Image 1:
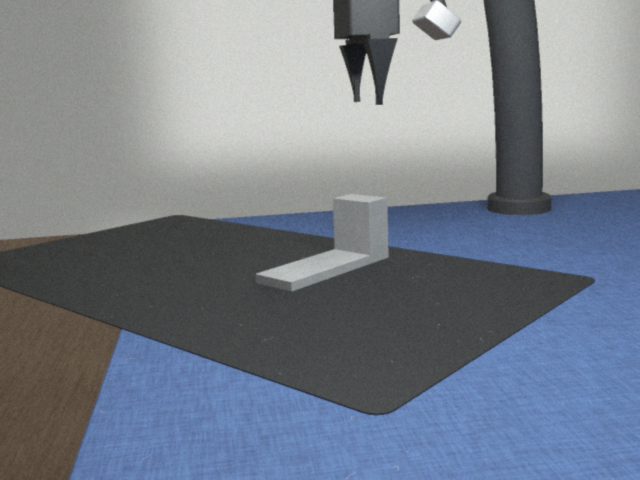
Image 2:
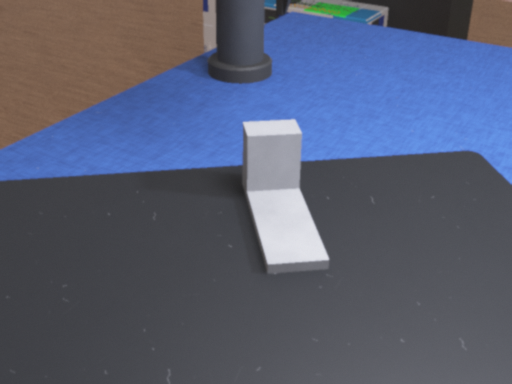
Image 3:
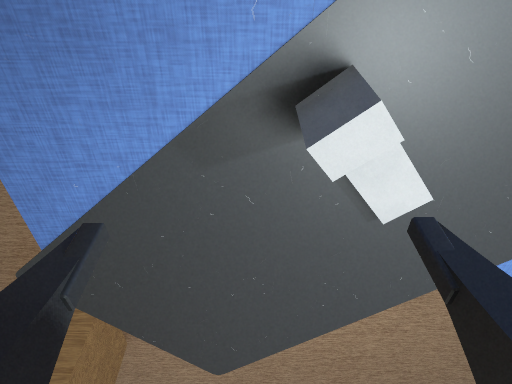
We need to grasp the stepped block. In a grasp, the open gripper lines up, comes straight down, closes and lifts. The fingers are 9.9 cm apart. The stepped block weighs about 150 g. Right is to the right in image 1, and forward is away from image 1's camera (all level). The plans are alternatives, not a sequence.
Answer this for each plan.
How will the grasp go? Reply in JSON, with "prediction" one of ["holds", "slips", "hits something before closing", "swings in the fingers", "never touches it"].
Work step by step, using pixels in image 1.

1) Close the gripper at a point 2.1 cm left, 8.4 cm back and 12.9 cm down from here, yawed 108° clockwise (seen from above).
Open fingertips: (311, 228) and (402, 227)
Their height above the table: 3.8 cm
Way in: clear.
The fingers overlap it by 3.0 cm from their tips.
They meet a corner or a slope.
That's too steep for friction to hold.
Answer: {"prediction": "slips"}

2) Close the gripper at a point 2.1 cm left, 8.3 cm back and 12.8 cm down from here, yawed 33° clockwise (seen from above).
Open fingertips: (340, 237) and (370, 218)
Their height above the table: 3.9 cm
Way in: clear.
The fingers overlap it by 2.9 cm from their tips.
Width at the pads: 3.6 cm
Once gripped, the pads press on it about 20° from head-on.
Weight: about 150 g
Center of mass: (345, 241), 2.6 cm horizontally from the middle of where it's gripped
The pads can hold that.
Answer: {"prediction": "holds"}

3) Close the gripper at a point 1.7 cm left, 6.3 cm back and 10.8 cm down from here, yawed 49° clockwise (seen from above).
Open fingertips: (331, 213) and (383, 198)
Their height above the table: 5.8 cm
Way in: clear.
The fingers overlap it by 0.9 cm from their tips.
Width at the pads: 3.2 cm
Once gripped, the pads press on it head-on.
Weight: about 150 g
Center of mass: (345, 241), 2.4 cm horizontally from the middle of where it's gripped
The pads can hold that.
Answer: {"prediction": "holds"}
